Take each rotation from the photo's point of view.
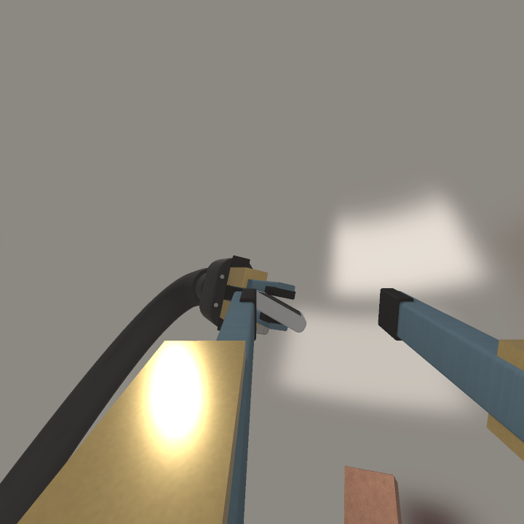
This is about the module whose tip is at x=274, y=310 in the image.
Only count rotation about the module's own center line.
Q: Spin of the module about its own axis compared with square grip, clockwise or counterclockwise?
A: clockwise

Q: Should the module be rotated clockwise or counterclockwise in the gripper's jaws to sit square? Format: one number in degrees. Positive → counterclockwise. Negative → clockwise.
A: 18
